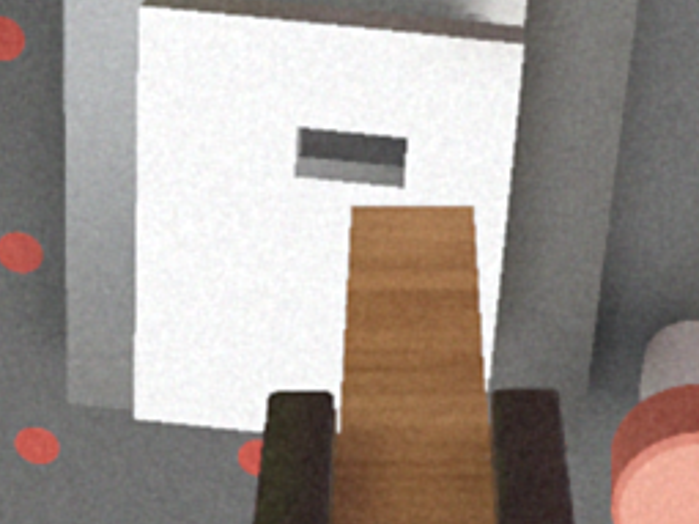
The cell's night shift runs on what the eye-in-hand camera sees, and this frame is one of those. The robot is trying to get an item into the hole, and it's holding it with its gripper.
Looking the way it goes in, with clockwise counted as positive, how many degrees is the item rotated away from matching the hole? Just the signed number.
-4.2
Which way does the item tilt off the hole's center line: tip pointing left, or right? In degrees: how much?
Left, 4.9 degrees
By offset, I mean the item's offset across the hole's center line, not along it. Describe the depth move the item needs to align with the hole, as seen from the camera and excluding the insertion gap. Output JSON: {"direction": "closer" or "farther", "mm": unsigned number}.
{"direction": "farther", "mm": 6}
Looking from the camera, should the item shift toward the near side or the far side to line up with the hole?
Far side
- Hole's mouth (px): (350, 157)
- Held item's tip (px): (412, 232)
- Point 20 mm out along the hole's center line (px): (329, 248)
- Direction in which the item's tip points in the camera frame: [-0.01, -0.43, 0.90]
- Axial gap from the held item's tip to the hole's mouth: 24 mm
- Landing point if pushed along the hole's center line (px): (429, 123)
